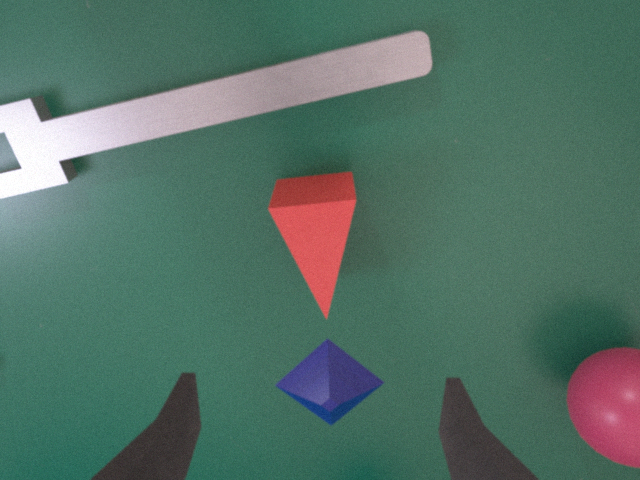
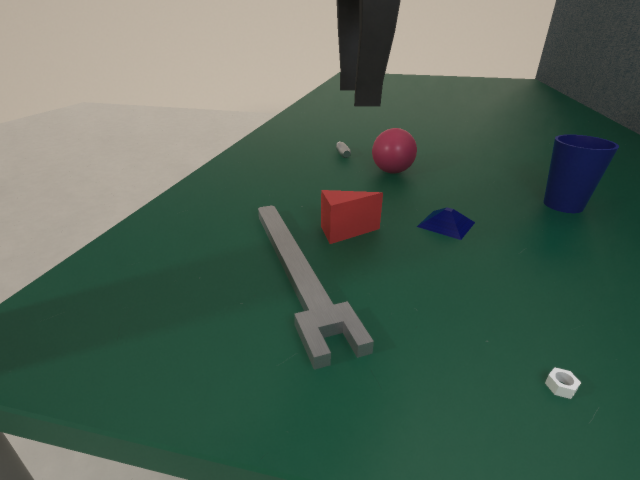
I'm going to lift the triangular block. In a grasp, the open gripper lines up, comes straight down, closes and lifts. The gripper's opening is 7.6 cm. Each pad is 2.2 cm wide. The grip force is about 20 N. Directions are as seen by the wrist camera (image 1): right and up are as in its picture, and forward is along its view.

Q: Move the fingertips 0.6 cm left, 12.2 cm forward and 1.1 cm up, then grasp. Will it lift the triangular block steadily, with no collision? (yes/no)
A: yes
